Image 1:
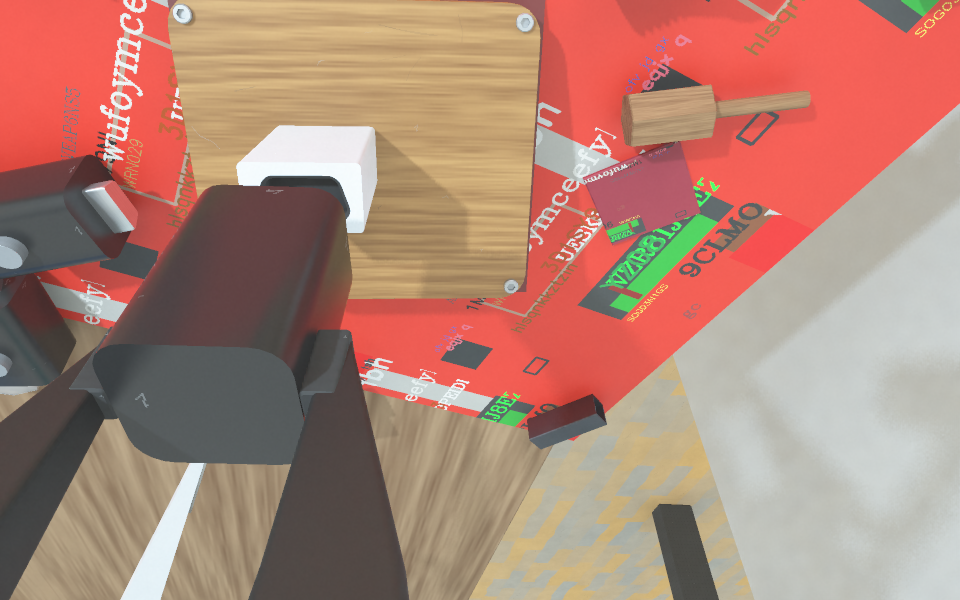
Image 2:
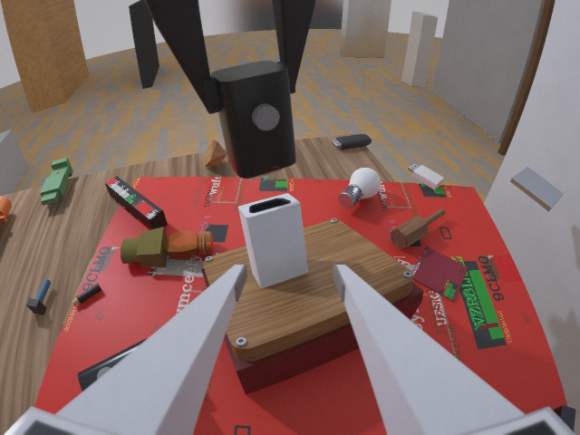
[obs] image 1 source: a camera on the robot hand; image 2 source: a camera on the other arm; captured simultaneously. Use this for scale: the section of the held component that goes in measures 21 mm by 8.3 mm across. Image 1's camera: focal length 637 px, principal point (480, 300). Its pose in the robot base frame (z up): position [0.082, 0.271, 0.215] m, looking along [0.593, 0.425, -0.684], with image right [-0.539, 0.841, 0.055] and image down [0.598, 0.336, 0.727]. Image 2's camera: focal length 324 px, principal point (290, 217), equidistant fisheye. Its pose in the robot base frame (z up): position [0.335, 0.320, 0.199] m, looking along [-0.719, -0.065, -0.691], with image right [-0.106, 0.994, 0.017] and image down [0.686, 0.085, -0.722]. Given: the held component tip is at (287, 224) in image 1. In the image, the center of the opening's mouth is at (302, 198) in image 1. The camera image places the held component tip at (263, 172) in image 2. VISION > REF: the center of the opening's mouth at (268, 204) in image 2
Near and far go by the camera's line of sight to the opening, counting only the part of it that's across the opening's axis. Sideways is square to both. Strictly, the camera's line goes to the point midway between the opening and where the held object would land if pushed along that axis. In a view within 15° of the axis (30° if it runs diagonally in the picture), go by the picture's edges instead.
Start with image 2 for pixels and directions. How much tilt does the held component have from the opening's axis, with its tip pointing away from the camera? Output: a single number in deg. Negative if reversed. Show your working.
If it were straight, the held component would be seen about 74° from end-on
It's seen about 60° from end-on
Its tail end leans 74 - 60 = 14° closer to the camera, so its tip points farther from the camera
Answer: 14
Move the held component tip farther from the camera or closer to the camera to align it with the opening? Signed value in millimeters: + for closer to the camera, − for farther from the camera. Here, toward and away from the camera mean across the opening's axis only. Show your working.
Image 2: tip at (263, 172), opening at (268, 204)
Image 1: tip at (287, 224), opening at (302, 198)
Let g be the gap along the axis, d the offset away from image 2's camera, and s the offset to the right in image 2
s ≈ 0.0 mm
In image 2 it looks 18.4 mm out along the axis: 0.93 g + 0.38 d = 18.4
In image 1 it looks 7.3 mm out along the axis: 0.35 g - 0.89 d - 0.29 s = 7.3
Solving: g = 19.9 mm, d = -0.4 mm
Answer: -0.4
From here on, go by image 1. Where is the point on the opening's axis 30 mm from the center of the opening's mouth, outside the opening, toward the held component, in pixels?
(278, 237)
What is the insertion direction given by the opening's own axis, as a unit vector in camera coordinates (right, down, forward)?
[-0.07, -0.44, 0.89]
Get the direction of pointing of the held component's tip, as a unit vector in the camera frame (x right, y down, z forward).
[0.01, -0.64, 0.77]
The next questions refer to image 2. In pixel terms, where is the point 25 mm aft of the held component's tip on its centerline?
(257, 132)
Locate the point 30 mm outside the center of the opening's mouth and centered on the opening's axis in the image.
(260, 155)
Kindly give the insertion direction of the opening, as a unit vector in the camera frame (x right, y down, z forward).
[0.12, 0.90, 0.42]
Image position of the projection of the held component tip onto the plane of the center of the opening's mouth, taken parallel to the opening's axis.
(268, 204)
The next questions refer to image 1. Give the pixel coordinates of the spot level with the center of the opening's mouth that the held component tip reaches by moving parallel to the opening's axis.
(302, 199)
